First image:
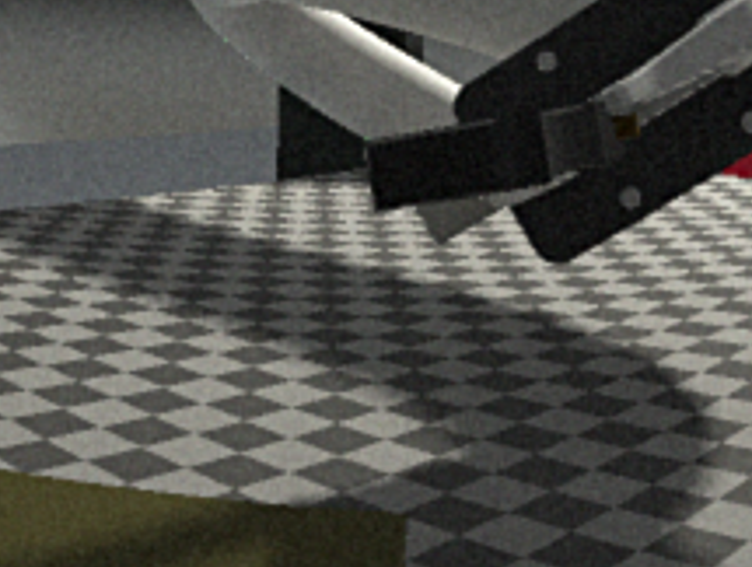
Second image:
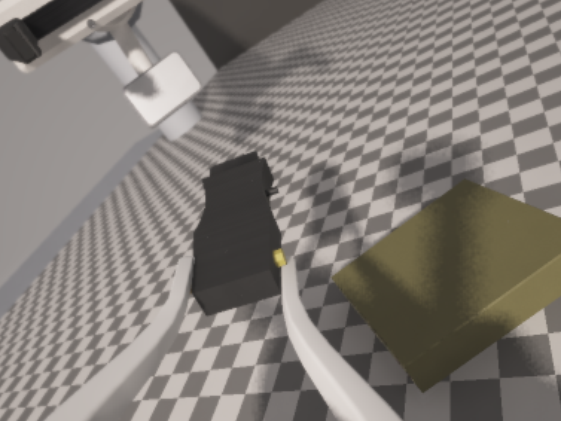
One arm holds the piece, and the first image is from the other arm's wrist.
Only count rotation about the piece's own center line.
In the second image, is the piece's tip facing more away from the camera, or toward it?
Away
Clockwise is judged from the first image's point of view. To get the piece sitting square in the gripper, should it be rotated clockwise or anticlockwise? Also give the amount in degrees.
Anticlockwise, 20.4°
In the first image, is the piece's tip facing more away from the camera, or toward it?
Toward
